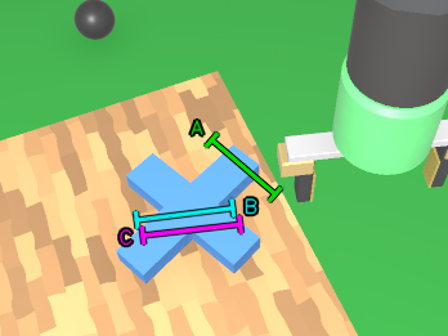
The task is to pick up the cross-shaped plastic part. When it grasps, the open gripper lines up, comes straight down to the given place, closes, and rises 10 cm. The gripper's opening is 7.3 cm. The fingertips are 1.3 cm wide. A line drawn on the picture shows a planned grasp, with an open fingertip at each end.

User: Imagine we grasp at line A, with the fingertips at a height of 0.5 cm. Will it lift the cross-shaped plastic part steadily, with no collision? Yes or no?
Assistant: Yes
